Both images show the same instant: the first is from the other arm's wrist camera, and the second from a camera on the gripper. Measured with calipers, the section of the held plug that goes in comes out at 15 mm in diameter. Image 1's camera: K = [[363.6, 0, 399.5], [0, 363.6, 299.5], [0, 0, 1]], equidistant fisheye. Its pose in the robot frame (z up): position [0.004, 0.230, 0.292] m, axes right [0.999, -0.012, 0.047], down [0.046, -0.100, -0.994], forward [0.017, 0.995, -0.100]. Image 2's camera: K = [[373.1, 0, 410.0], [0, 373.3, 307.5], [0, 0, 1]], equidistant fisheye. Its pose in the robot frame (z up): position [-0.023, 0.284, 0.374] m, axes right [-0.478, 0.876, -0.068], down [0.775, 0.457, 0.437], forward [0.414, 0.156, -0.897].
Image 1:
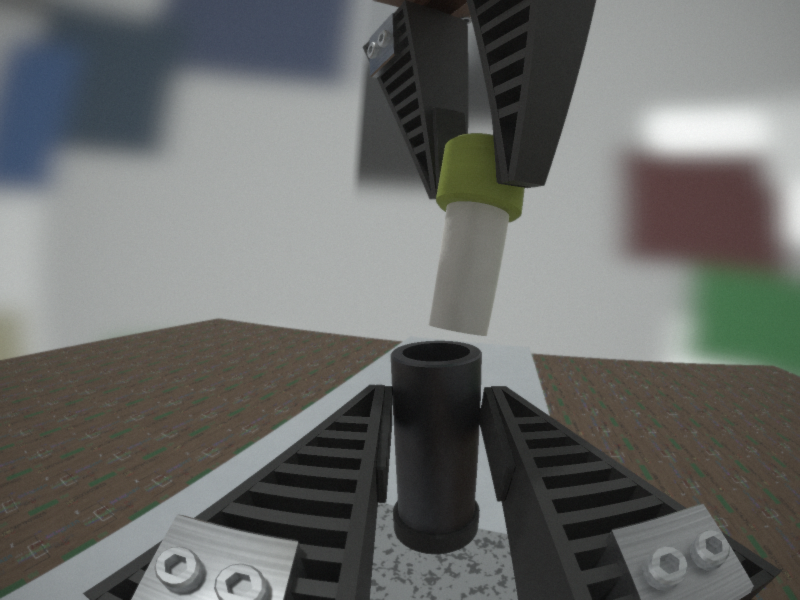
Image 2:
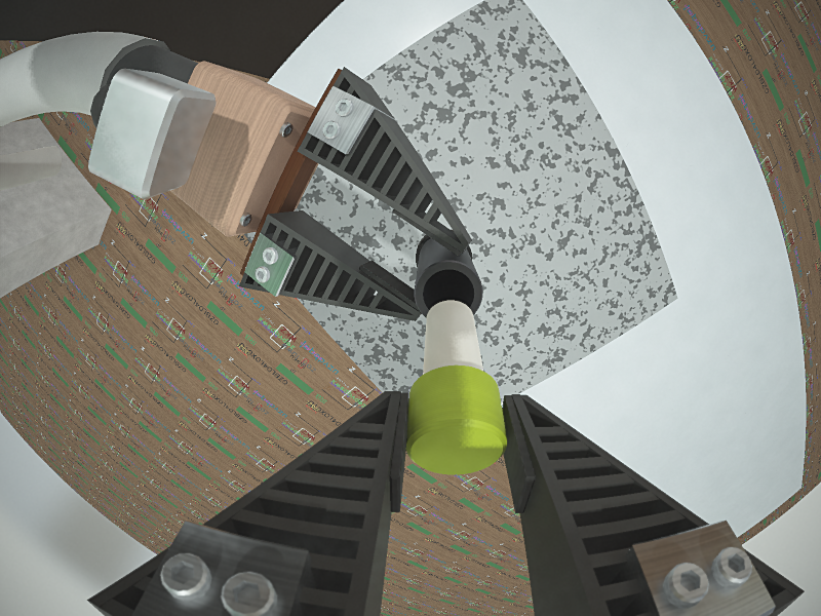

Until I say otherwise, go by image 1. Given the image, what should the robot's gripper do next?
Swing the held plug's tail end 12° left and 9° closer to the camera, pivoting on its tip. Move the held plug 5 mm left and 4 mm closer to the camera. Then slide it straight in.
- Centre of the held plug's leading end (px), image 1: [457, 330]
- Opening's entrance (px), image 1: [436, 351]
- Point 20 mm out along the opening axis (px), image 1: [434, 261]
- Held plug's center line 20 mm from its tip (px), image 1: [472, 246]
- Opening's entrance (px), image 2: [448, 294]
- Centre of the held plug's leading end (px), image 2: [450, 319]
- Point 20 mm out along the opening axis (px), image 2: [452, 320]
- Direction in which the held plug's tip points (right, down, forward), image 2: [0.05, -0.58, 0.81]
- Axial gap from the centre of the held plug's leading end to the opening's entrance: 4 mm
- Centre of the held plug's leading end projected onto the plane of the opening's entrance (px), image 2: [449, 315]
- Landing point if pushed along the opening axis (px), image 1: [457, 346]
